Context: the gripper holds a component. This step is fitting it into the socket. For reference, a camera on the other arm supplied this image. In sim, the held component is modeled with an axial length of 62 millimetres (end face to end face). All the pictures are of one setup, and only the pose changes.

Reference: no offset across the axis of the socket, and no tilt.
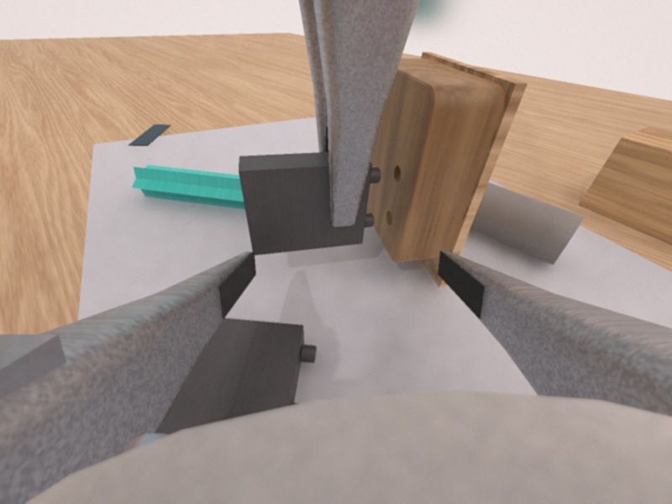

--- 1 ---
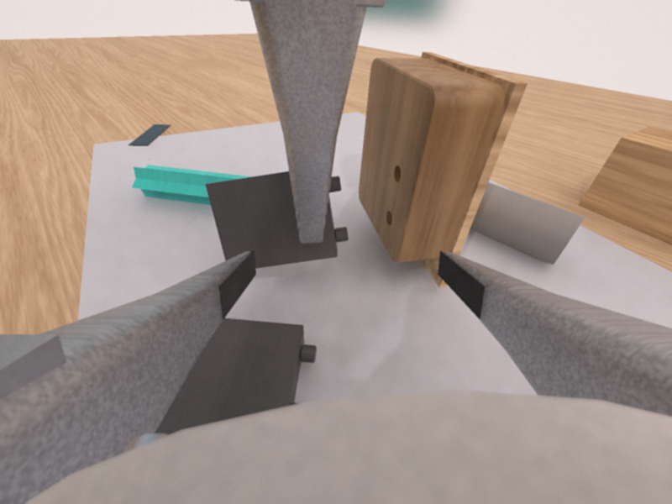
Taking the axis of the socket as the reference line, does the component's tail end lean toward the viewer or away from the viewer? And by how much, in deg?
Away, 13.1 degrees
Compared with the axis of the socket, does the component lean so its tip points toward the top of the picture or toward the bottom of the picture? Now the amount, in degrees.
Up, 3.7 degrees
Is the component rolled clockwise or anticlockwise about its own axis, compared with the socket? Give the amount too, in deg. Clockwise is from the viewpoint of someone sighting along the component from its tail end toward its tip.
Anticlockwise, 24.6 degrees
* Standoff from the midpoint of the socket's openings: 25 mm

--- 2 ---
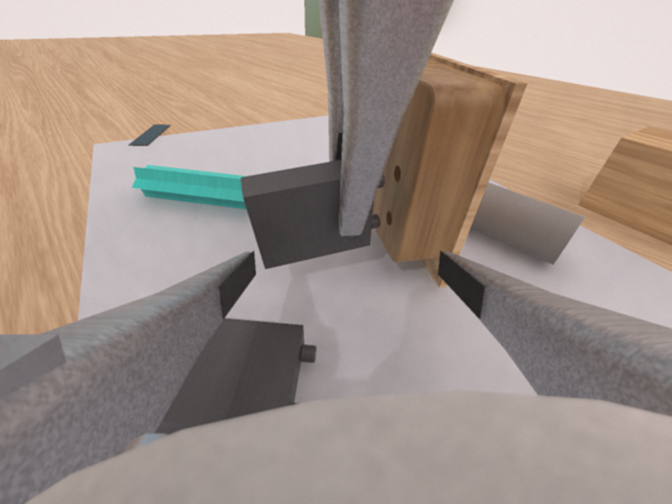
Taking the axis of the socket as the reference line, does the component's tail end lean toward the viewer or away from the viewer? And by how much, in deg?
Away, 0.4 degrees
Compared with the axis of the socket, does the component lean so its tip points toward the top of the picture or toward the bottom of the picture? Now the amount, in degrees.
Up, 6.5 degrees
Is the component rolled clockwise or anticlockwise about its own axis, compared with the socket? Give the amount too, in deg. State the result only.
Clockwise, 5.6 degrees
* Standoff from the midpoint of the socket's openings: 8 mm

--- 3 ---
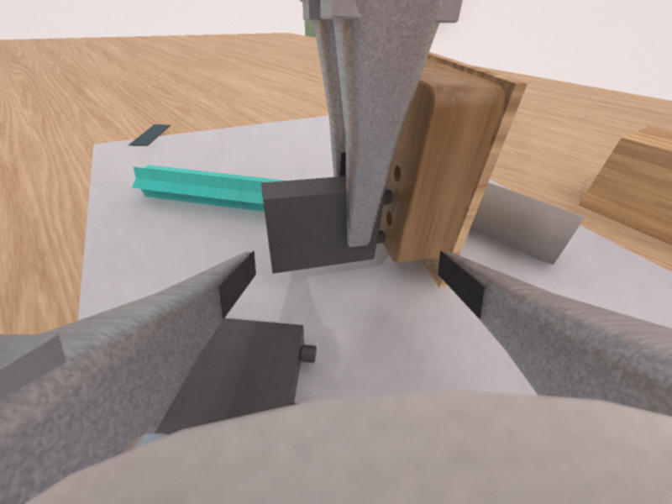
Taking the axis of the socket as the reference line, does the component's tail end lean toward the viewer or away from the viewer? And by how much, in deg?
Toward, 1.5 degrees
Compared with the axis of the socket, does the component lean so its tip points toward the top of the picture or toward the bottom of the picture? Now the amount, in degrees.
Up, 1.0 degrees
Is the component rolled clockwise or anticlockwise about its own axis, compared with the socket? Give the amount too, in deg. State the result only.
Clockwise, 1.0 degrees
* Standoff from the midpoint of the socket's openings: 2 mm

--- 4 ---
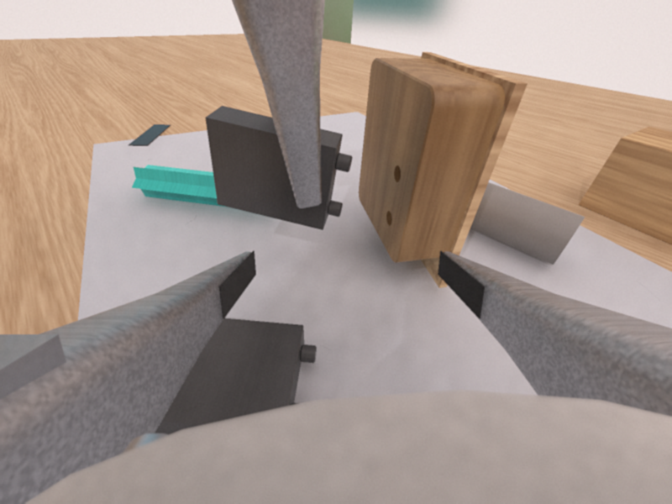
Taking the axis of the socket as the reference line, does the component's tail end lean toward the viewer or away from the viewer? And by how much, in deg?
Away, 16.5 degrees
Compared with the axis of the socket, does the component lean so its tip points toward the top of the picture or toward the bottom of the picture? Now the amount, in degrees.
Down, 17.5 degrees
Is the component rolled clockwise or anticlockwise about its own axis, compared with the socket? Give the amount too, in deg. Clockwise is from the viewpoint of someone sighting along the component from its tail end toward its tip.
Clockwise, 4.8 degrees
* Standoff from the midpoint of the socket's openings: 25 mm

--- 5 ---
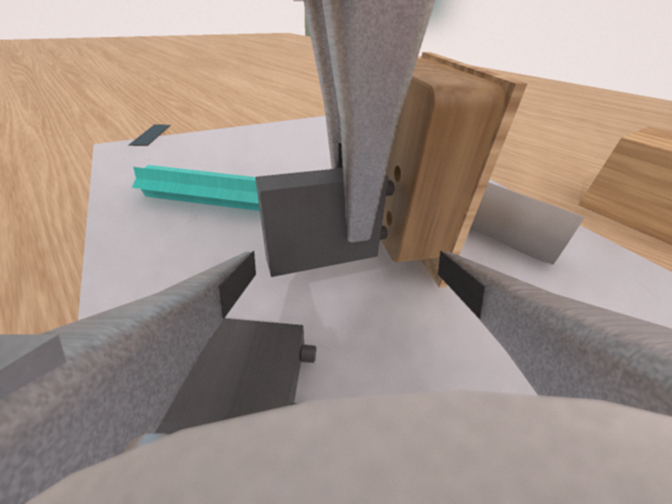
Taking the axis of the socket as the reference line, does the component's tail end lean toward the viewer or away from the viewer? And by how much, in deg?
Toward, 5.8 degrees
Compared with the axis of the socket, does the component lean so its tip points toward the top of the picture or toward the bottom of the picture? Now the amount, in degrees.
Up, 3.0 degrees
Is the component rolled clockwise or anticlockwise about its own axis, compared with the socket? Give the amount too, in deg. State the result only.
Anticlockwise, 3.7 degrees
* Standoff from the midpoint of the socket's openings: 3 mm

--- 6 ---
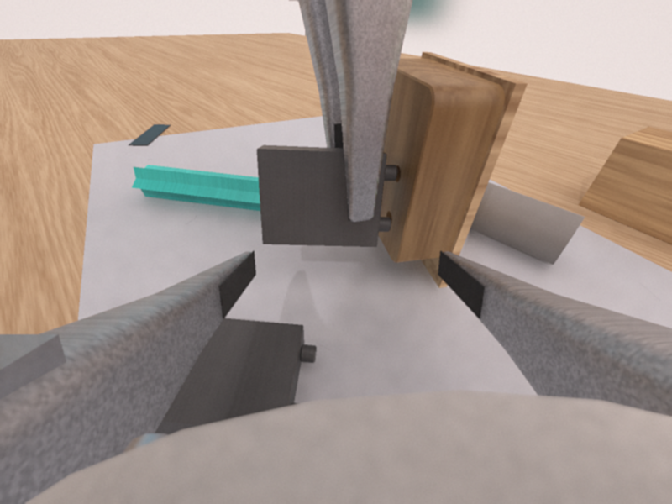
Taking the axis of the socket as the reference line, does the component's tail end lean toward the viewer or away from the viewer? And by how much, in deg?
Away, 9.4 degrees
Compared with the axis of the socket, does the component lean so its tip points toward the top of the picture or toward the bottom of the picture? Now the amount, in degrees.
Down, 6.3 degrees
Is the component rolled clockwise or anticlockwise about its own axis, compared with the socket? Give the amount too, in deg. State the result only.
Anticlockwise, 15.2 degrees
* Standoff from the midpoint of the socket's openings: 3 mm

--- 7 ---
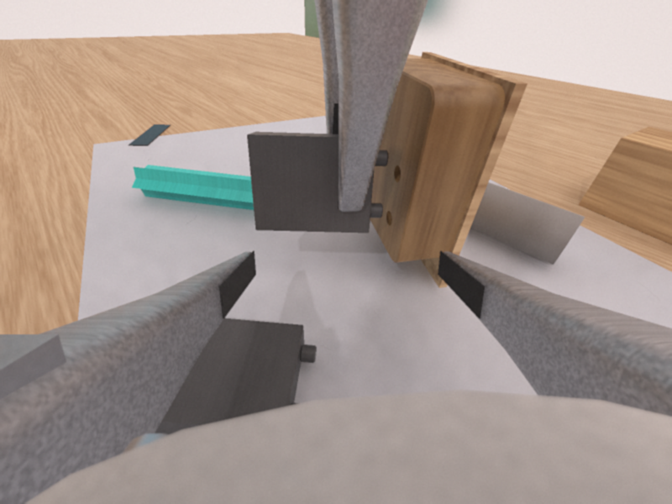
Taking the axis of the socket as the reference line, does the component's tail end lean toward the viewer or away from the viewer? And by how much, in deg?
Away, 11.4 degrees
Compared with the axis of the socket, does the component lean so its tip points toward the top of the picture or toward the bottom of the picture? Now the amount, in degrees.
Down, 5.8 degrees
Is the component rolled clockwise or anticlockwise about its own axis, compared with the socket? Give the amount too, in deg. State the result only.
Anticlockwise, 14.1 degrees
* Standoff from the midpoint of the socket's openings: 6 mm
